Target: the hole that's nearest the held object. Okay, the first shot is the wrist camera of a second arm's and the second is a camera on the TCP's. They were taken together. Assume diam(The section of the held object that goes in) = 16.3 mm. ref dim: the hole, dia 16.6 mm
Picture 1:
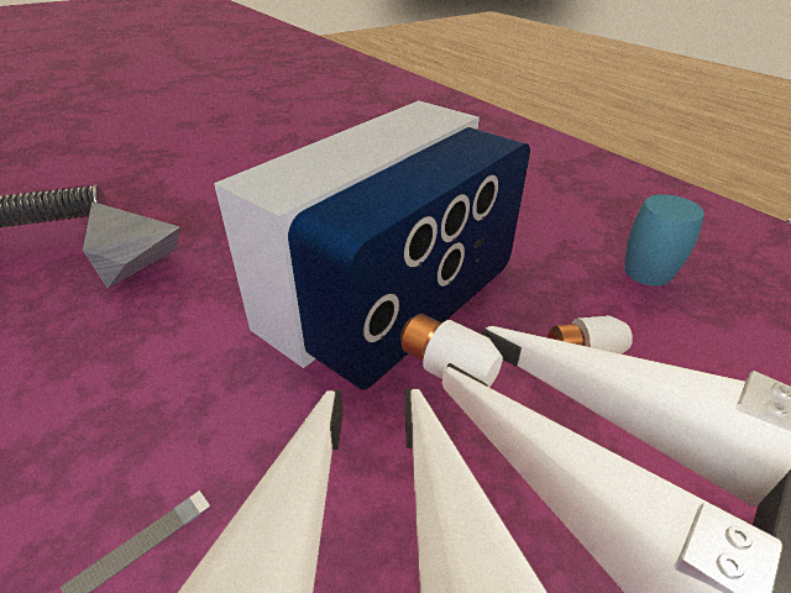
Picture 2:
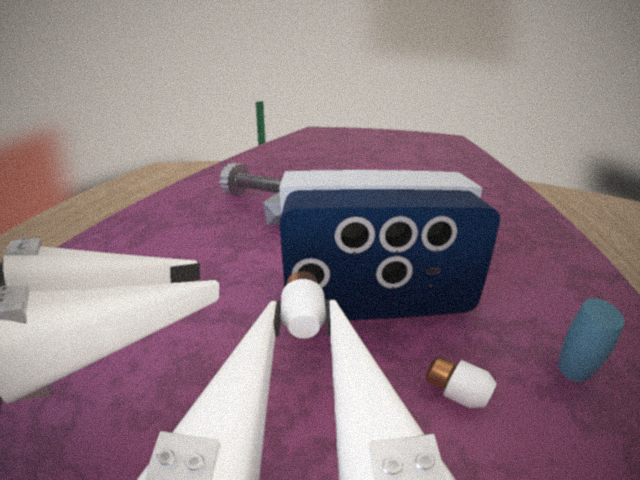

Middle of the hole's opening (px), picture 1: (381, 318)
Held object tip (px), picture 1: (409, 330)
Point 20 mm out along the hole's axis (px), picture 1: (419, 339)
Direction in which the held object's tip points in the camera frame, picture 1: [-0.80, -0.38, 0.46]
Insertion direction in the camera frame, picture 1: [-0.77, -0.41, 0.49]
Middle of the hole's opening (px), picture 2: (310, 275)
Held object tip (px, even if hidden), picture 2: (302, 281)
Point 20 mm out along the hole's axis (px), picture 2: (310, 294)
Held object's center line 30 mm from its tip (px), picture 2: (303, 317)
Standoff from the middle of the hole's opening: 17.9 mm
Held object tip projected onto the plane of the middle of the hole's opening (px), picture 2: (303, 264)
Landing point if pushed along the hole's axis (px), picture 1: (374, 310)

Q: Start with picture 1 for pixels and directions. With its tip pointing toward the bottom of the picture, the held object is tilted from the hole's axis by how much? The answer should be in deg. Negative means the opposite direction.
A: 2.4

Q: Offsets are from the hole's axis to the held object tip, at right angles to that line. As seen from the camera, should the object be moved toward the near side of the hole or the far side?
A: far

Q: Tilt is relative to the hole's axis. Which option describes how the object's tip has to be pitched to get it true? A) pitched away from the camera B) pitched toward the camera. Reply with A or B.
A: A

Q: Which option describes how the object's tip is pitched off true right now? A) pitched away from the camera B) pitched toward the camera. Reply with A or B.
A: B
